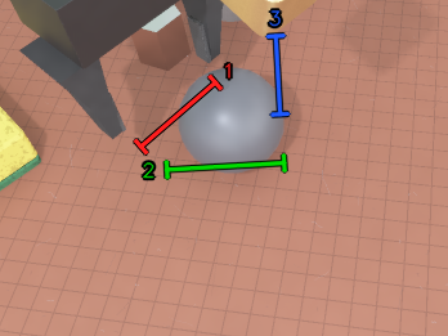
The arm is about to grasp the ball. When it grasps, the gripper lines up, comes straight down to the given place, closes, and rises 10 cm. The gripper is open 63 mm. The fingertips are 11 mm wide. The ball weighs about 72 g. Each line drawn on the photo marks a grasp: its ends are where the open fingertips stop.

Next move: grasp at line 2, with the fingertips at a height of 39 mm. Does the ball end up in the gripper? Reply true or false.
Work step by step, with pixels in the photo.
Open fingertips: (166, 169) and (284, 162)
Way in: clear.
Between the pads: nothing. They close 3 mm to the side of it.
Answer: false
